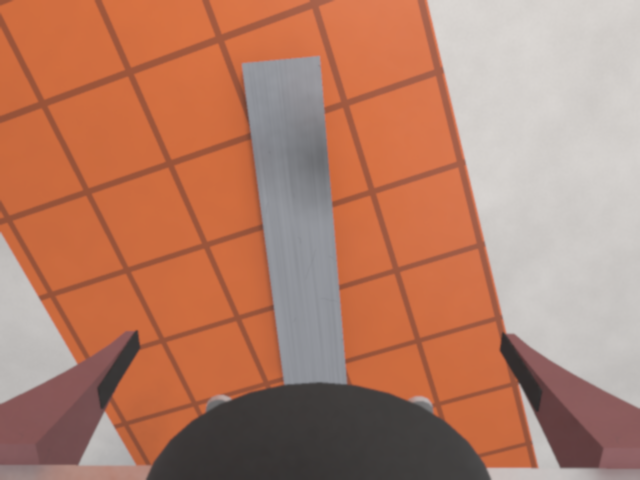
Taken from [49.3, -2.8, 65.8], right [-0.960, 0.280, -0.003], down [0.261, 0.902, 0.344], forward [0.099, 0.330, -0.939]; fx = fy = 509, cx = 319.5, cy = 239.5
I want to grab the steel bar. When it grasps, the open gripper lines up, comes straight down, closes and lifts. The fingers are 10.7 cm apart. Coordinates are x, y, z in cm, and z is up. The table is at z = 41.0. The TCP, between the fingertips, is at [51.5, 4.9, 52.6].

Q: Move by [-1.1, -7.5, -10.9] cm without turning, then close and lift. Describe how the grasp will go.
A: It swings in the fingers, since they grip too far from its center of mass.
